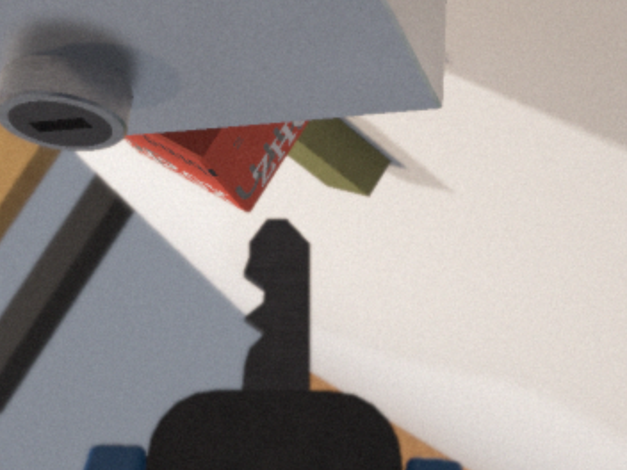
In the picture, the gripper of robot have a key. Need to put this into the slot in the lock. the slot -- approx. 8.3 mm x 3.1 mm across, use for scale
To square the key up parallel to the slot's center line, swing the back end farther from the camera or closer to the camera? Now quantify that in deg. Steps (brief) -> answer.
Leading end at (276, 221)
20 mm back along its center line: (275, 394)
If it were straight, that would be at (260, 392)
The difference has a component of 1.1 px farther from the camera
At about 2.26 px/mm, that's 1.1 / 2.26 = 0.5 mm
Its back end leans asin(0.5 / 20) = 1° that way, so its leading end points closer to the camera
So: Closer, 1°
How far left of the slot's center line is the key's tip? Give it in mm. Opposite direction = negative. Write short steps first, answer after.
Leading end at (276, 221), slot at (60, 124)
Gap along the axis ≈ 15.5 mm
Pushed straight in, it lands at (288, 102)
Its miss has a component of 222.4 px right
Scale that way ≈ 7.97 px/mm
Offset = 222.4 / 7.97 = 27.9 mm
So: -27.9
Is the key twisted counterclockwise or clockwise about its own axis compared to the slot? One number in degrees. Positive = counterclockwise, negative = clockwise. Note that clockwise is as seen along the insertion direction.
-21
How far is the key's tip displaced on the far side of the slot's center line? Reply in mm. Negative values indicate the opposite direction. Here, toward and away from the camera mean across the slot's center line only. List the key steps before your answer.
Leading end at (276, 221), slot at (60, 124)
Gap along the axis ≈ 15.5 mm
Pushed straight in, it lands at (288, 102)
Its miss has a component of 54.2 px closer to the camera
Scale that way ≈ 3.4 px/mm
Offset = 54.2 / 3.4 = 15.9 mm
So: -15.9
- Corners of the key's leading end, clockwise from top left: (266, 217), (287, 218), (286, 225), (267, 224)
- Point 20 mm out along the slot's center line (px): (34, 269)
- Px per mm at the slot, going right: 7.7
